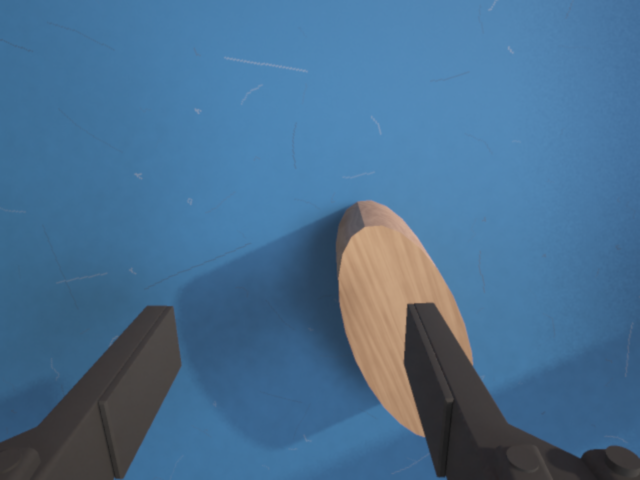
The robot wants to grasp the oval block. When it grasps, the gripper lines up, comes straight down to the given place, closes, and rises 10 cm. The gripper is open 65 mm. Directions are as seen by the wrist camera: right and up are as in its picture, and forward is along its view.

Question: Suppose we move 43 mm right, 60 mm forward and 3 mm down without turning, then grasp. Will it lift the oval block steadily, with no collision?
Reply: Yes.
